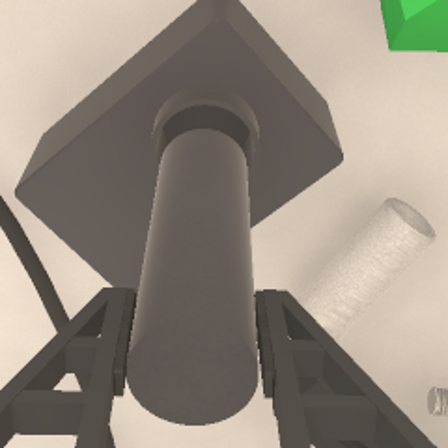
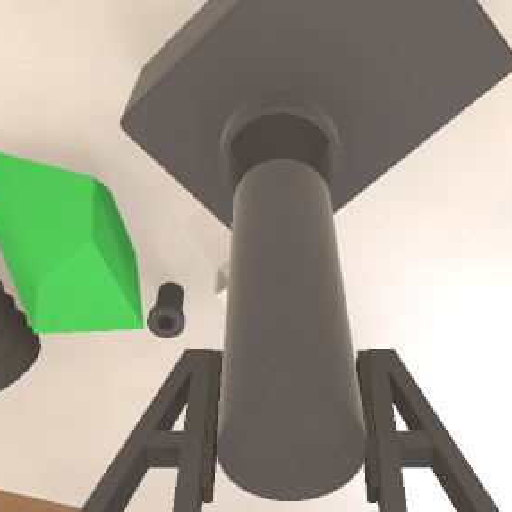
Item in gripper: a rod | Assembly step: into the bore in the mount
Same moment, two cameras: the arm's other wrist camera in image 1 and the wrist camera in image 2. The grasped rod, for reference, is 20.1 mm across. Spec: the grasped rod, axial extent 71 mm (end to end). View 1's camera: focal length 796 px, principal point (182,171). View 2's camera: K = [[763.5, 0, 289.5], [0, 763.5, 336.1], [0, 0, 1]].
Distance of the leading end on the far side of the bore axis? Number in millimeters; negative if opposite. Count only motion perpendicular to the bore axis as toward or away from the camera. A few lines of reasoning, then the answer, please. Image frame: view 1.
View 1: leading end at (203,168), bore at (205,150)
View 2: leading end at (282,204), bore at (280,166)
Let g be the gap along the axis, d the offset away from view 1's camera, and s the offset to the right in view 1
s ≈ -0.2 mm
In view 1 it looks 4.2 mm out along the axis: 0.42 g + 0.91 d = 4.2
In view 2 it looks 7.6 mm out along the axis: 0.4 g - 0.91 d - 0.06 s = 7.6
Solving: g = 14.4 mm, d = -2.0 mm
=> -2.0
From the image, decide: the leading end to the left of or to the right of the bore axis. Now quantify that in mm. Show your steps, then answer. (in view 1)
Leading end at (203,168), bore at (205,150)
Gap along the axis ≈ 14.2 mm
Pushed straight in, it lands at (204,143)
Its miss has a component of 0.6 px to the left
Scale that way ≈ 4.04 px/mm
Offset = 0.6 / 4.04 = 0.1 mm
=> 0.1 mm left
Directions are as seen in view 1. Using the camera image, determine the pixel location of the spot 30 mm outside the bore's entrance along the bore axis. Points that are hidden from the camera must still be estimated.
(201,209)
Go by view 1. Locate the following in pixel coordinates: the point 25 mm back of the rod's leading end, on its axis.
(200,222)
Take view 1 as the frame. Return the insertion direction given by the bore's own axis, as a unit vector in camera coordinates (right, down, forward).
[0.05, -0.45, 0.89]
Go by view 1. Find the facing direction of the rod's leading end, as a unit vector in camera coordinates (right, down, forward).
[0.05, -0.44, 0.90]
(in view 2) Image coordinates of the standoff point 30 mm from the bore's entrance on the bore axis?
(283,232)
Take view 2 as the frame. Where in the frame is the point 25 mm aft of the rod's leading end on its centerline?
(284,267)
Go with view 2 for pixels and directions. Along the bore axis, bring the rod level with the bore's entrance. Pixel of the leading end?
(281,175)
